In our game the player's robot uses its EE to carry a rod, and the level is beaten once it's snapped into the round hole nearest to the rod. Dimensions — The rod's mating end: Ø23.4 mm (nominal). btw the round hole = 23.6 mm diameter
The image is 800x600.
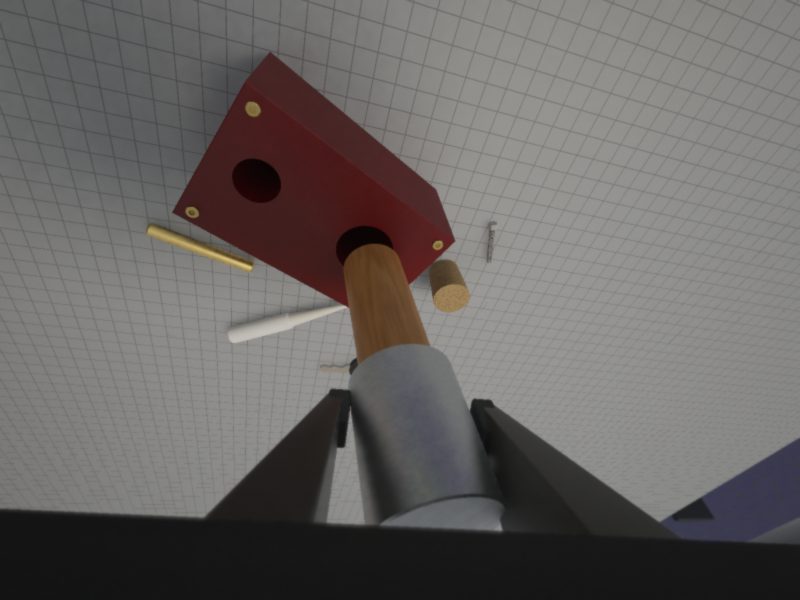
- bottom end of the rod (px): [372, 268]
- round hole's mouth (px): [364, 250]
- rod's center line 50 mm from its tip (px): [395, 360]
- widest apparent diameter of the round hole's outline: 57 px
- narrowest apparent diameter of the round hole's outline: 48 px
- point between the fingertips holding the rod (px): [410, 406]
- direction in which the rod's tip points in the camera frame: [-0.20, -0.63, 0.75]
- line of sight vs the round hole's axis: 33.8°
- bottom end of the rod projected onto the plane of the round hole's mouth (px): [371, 258]
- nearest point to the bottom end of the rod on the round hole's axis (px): [365, 260]
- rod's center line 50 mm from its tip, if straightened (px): [379, 364]
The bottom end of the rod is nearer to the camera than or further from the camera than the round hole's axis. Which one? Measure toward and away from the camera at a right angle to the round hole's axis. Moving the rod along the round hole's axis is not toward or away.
further
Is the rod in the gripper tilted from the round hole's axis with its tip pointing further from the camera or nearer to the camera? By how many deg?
further, 1.1°
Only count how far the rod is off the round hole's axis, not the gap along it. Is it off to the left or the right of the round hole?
right
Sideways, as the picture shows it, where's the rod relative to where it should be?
Too far right
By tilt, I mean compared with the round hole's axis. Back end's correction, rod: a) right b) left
b
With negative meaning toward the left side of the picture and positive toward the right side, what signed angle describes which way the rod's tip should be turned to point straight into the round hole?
+5.9°
